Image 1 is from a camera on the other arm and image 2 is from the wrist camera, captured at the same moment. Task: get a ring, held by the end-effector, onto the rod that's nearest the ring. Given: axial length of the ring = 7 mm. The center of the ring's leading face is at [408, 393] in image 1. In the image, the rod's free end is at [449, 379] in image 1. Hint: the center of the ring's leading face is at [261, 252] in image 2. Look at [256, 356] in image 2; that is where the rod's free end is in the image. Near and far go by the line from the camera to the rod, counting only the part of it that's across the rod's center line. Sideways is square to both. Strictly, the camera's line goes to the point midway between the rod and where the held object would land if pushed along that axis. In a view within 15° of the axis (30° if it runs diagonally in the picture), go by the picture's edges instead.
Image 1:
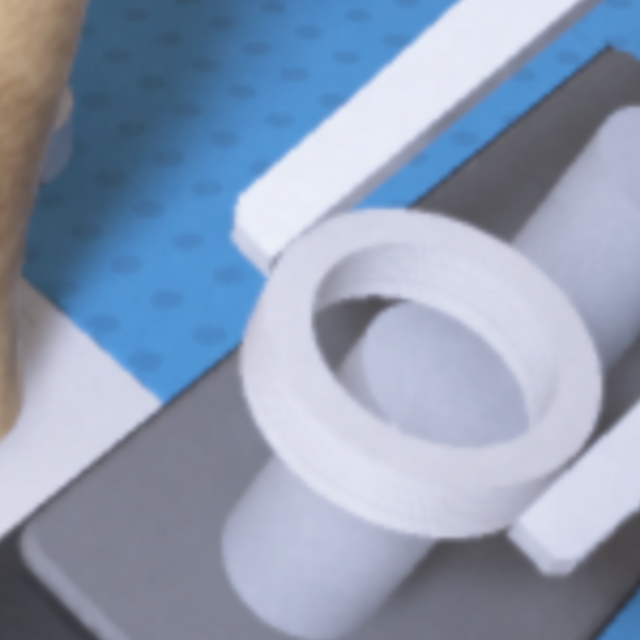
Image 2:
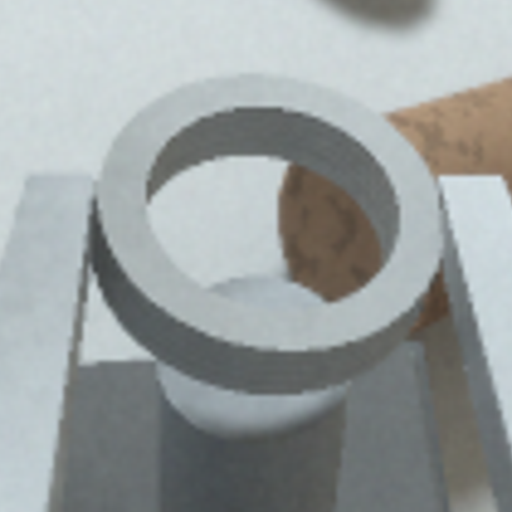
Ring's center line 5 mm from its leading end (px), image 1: [429, 355]
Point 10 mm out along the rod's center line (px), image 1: [502, 313]
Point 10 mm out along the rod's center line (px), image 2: [260, 289]
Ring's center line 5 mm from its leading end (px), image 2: [271, 216]
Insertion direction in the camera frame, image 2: [-0.11, 0.68, 0.73]
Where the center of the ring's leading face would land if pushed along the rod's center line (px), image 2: [260, 276]
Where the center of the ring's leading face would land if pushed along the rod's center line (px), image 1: [389, 418]
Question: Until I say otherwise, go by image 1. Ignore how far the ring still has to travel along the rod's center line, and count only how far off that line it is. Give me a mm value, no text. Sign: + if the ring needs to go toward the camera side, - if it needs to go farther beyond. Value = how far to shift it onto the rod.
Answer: -8
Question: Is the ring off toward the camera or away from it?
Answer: toward
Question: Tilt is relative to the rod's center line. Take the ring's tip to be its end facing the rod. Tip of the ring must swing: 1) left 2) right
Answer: 1
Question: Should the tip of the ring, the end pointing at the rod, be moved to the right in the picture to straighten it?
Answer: No
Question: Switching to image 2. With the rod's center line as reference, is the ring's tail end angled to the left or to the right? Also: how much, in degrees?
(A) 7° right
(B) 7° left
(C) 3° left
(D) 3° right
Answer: A
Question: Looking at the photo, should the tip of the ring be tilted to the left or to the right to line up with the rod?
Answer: To the right.
